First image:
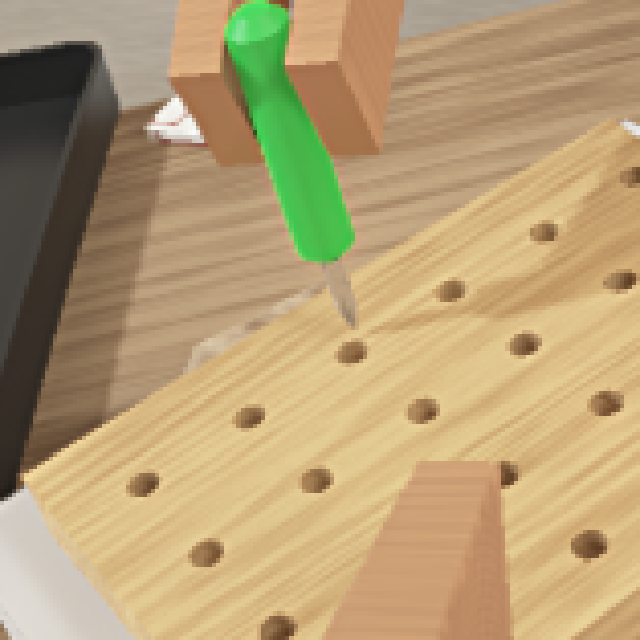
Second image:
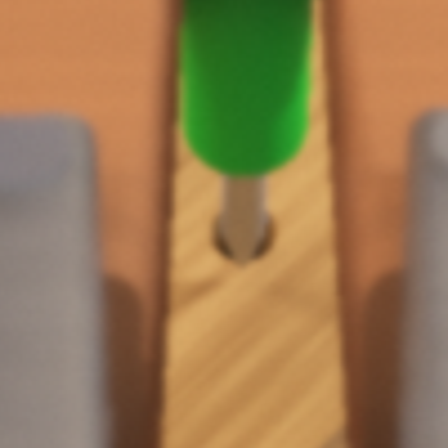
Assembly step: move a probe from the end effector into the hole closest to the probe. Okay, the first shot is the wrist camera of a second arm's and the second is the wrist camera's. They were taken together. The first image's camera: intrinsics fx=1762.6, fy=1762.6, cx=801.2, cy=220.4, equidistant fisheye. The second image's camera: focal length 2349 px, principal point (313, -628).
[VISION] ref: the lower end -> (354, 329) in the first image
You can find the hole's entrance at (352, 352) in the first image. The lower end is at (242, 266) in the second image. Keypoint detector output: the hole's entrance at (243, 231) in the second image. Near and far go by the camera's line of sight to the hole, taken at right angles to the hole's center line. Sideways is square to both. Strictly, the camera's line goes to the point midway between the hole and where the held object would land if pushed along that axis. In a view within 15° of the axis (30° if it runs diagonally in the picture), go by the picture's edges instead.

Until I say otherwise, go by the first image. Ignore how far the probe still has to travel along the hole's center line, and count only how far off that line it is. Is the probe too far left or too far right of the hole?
right
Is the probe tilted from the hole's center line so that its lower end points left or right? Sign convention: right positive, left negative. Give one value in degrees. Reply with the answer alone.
1
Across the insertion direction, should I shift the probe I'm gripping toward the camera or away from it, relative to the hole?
I should shift it toward the camera.
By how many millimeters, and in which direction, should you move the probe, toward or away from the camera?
3 mm toward the camera
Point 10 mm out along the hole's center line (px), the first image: (335, 297)
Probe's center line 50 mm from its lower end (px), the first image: (258, 30)
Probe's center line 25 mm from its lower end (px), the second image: (247, 35)
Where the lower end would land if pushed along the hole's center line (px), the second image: (242, 276)
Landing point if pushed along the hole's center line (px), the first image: (356, 335)
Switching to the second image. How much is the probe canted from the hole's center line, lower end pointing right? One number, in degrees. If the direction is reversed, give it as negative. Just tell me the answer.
-1
